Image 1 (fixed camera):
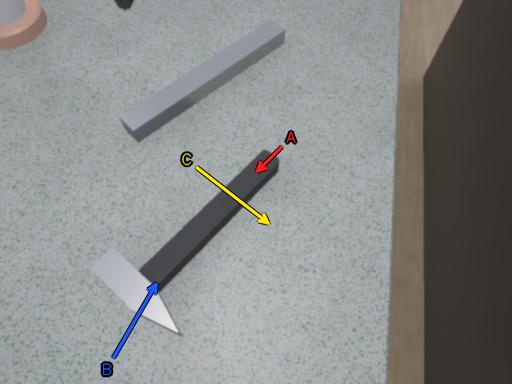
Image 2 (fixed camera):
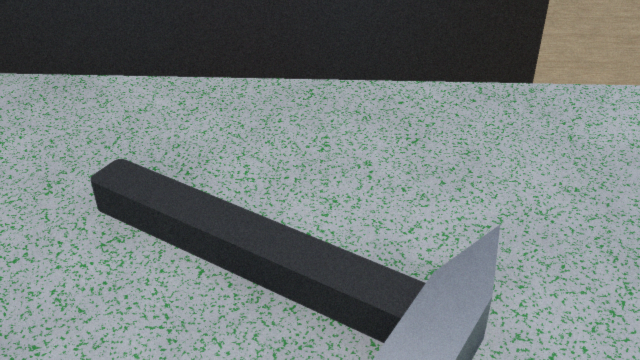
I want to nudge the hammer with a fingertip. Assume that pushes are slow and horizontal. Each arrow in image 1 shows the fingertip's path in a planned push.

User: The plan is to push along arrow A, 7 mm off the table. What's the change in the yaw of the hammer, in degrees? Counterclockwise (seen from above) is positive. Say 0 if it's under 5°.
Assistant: 0
